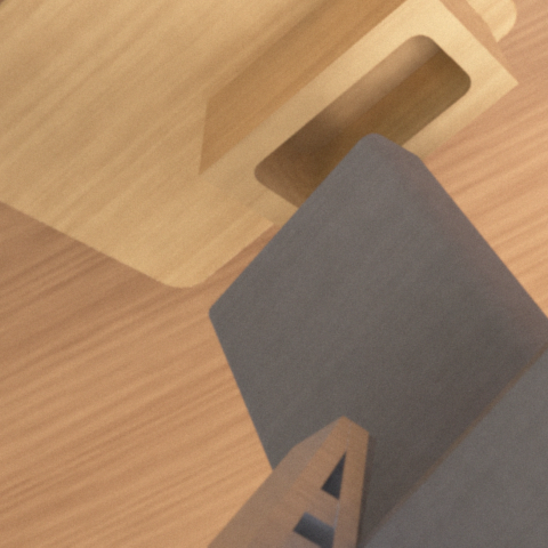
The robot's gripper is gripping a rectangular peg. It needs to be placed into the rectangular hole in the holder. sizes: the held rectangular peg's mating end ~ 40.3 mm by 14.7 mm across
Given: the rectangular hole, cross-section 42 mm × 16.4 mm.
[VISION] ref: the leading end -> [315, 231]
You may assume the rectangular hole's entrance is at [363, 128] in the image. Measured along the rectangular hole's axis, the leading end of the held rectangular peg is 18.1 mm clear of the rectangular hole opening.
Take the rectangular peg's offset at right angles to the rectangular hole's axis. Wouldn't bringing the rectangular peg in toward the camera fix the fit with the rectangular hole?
Yes

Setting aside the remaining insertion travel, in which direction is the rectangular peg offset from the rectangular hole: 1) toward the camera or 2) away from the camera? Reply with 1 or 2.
2

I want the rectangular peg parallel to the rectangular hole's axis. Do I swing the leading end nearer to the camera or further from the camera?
Further

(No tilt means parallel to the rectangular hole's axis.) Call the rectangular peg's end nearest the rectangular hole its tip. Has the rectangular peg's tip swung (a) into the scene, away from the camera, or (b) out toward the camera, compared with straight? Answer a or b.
b

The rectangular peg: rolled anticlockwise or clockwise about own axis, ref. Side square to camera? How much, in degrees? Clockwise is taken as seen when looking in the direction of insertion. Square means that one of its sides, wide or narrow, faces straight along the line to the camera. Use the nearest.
Anticlockwise, 27 degrees

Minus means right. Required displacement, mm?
-10.3 mm

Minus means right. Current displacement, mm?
10.3 mm

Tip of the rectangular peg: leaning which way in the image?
Left

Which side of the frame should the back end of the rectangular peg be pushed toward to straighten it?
Left

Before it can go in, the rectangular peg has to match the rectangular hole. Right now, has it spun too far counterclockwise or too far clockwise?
counterclockwise

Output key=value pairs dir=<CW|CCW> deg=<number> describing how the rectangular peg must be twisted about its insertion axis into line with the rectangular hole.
dir=CW deg=3

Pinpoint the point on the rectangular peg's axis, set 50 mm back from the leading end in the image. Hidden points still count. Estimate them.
[471, 494]

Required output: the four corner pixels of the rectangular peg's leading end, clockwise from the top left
[366, 132], [413, 159], [268, 320], [210, 307]

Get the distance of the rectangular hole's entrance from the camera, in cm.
13.8 cm

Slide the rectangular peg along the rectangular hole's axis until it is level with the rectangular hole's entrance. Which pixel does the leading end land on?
[309, 165]

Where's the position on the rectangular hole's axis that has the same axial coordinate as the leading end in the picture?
[375, 190]

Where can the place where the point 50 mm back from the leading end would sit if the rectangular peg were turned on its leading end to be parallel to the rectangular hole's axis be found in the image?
[339, 533]

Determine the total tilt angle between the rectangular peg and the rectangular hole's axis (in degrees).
19 degrees
